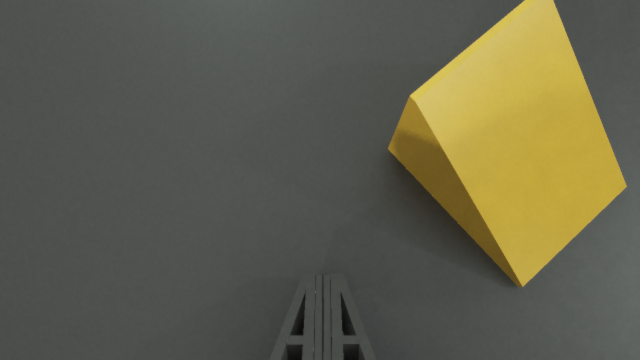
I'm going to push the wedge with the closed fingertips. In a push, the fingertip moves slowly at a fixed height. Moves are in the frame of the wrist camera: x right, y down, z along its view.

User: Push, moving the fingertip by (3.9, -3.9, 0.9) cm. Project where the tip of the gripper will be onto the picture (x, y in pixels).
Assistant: (450, 155)

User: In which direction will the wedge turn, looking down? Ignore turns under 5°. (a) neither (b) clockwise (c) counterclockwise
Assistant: b
